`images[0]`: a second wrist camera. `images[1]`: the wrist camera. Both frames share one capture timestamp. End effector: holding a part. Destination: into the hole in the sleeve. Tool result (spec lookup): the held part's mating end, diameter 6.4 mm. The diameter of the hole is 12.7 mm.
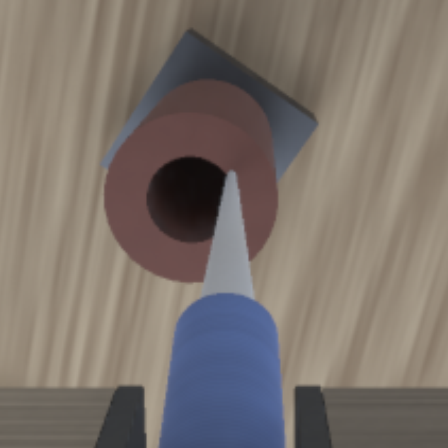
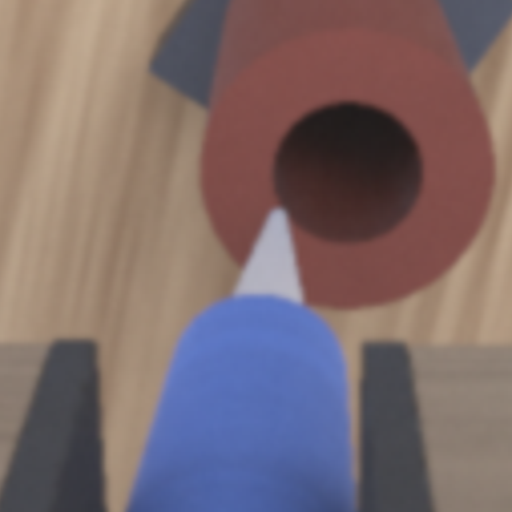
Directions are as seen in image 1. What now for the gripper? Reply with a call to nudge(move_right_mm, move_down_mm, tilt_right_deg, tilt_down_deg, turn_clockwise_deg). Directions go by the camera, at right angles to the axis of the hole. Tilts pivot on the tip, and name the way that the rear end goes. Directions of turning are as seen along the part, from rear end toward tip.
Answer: nudge(-5.8, 3.7, -1, -9, 0)
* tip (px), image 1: (231,175)
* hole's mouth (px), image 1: (190,200)
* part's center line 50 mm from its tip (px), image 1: (225,368)
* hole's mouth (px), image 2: (348,173)
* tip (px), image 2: (278,216)
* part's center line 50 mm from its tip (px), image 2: (255,408)
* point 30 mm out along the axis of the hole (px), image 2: (362,322)
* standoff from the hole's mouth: 0.2 mm
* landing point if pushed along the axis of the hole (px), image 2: (278,215)
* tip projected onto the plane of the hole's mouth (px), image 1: (231,174)
